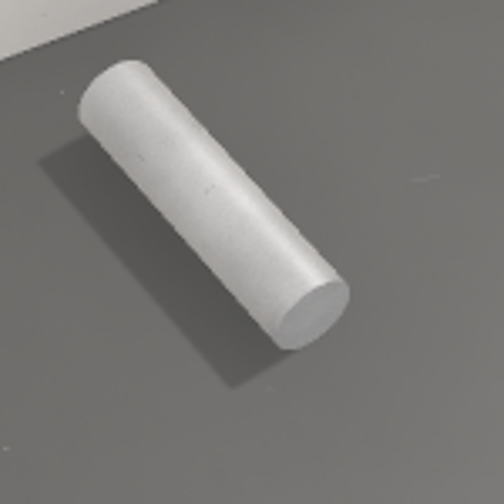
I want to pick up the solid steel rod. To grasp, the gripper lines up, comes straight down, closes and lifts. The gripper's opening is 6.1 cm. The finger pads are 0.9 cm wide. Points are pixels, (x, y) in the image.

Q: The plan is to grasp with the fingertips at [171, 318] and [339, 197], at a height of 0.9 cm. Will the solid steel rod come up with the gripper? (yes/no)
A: yes
